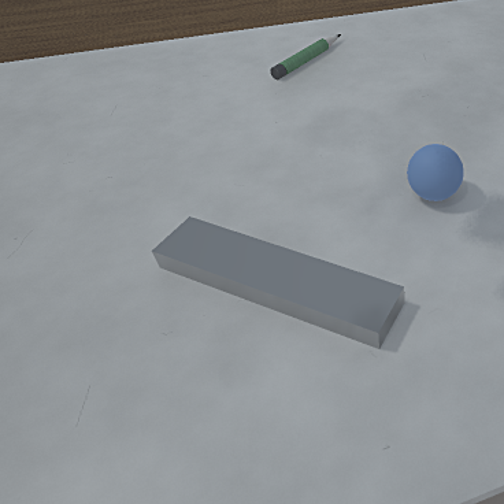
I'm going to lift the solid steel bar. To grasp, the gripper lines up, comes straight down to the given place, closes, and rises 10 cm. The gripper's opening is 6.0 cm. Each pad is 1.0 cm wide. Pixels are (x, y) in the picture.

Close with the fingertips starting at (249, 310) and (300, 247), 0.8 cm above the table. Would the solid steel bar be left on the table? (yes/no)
no
